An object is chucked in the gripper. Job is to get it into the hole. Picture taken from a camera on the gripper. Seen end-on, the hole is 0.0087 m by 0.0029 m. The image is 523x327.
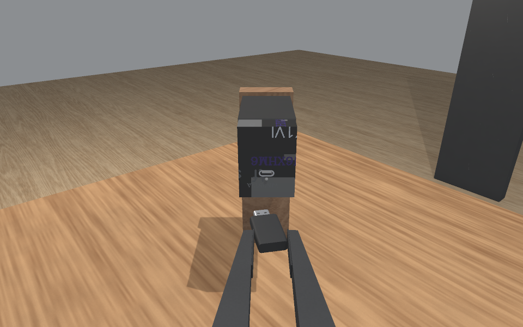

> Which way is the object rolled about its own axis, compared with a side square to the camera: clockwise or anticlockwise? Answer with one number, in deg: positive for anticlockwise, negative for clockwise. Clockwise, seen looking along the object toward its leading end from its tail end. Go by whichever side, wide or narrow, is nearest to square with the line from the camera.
-16.6
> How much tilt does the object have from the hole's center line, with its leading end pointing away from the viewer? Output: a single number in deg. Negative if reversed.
0.4
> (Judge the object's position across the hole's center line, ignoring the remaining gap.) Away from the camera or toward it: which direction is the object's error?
Toward the camera.
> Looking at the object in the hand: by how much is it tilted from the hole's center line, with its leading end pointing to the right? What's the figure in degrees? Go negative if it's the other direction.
-11.1
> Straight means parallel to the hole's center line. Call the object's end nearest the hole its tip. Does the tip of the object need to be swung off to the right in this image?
Yes.
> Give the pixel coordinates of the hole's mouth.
(266, 173)
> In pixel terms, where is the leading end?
(260, 211)
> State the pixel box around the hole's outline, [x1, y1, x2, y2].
[260, 171, 272, 175]
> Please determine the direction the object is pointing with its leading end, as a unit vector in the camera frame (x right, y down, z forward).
[-0.19, -0.41, 0.89]
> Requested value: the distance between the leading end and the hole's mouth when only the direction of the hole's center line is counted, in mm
58.7
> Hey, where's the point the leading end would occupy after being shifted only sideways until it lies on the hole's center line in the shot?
(267, 221)
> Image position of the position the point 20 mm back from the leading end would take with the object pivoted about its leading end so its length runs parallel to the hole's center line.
(260, 234)
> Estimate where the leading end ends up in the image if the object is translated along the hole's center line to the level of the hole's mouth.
(261, 165)
